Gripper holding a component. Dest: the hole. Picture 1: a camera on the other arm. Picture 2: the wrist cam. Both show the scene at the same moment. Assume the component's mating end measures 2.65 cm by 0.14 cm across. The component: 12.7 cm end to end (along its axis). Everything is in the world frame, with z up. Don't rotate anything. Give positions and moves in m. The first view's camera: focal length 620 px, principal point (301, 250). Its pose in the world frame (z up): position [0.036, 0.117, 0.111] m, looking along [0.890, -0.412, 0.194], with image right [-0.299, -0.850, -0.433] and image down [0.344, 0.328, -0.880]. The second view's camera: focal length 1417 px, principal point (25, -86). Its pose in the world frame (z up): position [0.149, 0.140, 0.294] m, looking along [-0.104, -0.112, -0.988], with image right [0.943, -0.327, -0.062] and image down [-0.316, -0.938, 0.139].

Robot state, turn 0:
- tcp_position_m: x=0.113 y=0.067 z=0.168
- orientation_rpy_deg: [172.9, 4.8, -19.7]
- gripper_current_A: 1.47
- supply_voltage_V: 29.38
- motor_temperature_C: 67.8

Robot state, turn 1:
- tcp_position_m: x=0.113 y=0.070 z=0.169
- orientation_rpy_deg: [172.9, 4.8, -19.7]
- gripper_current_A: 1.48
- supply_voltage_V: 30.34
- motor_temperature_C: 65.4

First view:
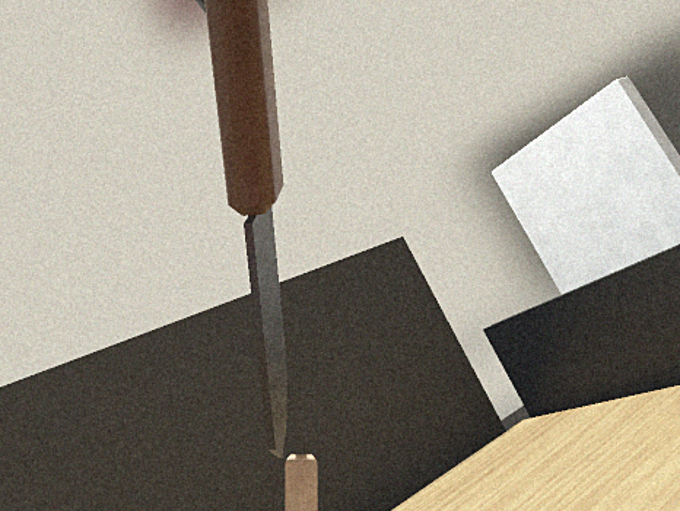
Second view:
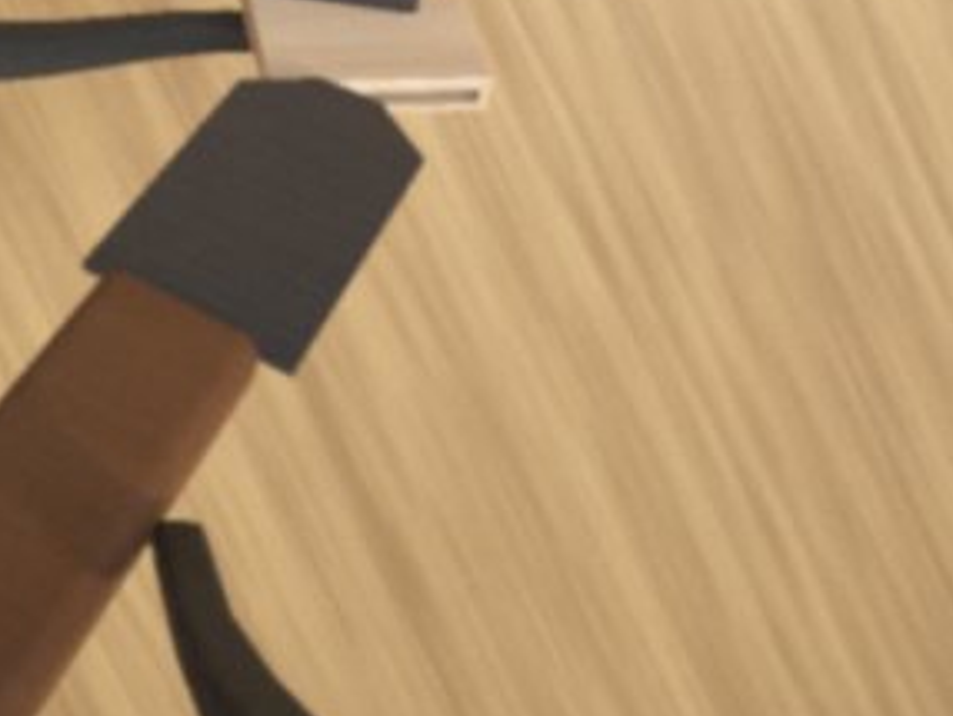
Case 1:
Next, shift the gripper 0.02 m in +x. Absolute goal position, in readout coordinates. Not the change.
x=0.133 y=0.070 z=0.169
